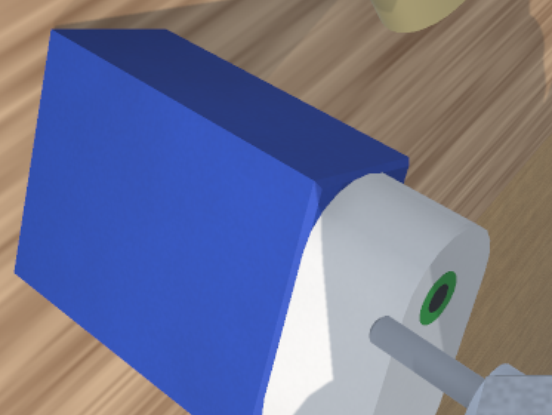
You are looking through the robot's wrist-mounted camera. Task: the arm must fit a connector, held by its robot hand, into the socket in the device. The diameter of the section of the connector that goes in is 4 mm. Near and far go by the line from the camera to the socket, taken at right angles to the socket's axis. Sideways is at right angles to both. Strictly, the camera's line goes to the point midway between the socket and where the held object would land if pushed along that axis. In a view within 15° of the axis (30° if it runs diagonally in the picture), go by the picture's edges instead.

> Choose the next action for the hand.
Tilt the connector's tail end 3° away from the viewer, pivoting on its leading end. Move the connector 7.6 mm toward the top of the picture and 13.4 mm away from the viewer. Then slide it straight in.
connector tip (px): [377, 327]
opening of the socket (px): [438, 298]
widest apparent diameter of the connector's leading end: 22 px
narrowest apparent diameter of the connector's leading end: 10 px
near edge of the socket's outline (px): [433, 294]
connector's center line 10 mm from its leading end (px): [436, 366]
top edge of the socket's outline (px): [447, 284]
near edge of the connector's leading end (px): [372, 324]
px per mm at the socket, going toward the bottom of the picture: 6.9
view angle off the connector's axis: 62°
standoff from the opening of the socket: 0.2 mm
